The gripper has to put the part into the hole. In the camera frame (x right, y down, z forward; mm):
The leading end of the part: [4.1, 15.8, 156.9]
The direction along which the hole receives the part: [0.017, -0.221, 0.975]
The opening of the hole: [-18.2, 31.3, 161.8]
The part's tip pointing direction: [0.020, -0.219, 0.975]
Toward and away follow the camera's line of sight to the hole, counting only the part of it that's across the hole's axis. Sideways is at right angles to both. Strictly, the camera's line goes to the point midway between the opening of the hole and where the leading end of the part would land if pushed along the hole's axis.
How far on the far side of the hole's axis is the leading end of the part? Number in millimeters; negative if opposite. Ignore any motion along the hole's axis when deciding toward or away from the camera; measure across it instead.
-20
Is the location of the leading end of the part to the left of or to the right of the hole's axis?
right
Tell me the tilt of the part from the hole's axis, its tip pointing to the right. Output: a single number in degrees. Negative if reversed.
0
